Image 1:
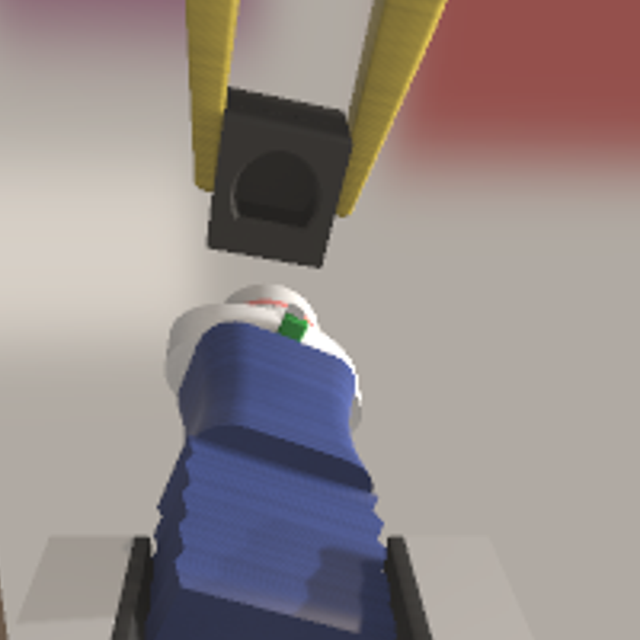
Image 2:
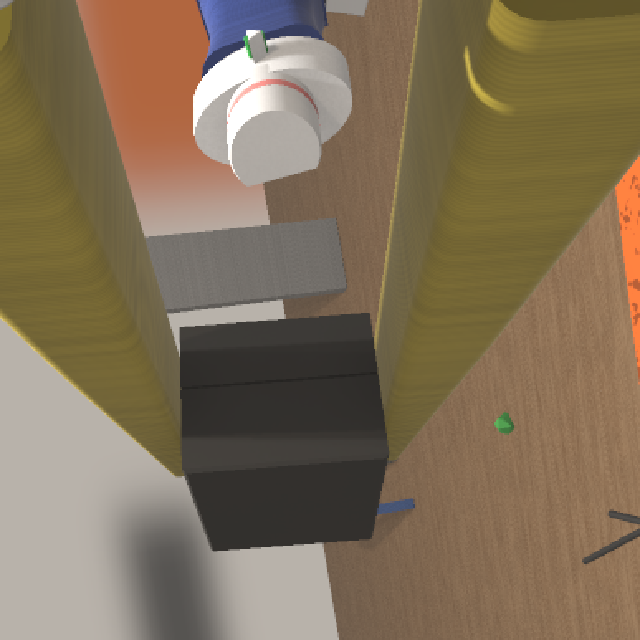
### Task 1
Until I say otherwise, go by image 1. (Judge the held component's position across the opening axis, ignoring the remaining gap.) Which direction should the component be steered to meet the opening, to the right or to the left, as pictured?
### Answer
It should be steered to the right.
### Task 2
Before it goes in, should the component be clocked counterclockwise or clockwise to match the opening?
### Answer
counterclockwise
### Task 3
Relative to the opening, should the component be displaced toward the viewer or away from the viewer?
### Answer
Toward the viewer
